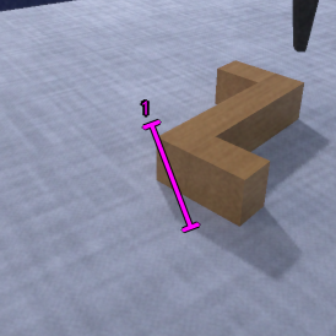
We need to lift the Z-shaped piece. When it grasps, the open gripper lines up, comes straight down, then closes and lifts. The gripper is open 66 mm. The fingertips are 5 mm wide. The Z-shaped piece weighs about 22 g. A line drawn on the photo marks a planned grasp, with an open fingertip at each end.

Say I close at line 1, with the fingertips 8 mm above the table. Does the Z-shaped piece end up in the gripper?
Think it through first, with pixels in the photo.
Open fingertips: (151, 124) and (190, 227)
Way in: clear.
The fingers overlap it by 11 mm from their tips.
They meet a corner or a slope.
That's too steep for friction to hold.
Answer: No
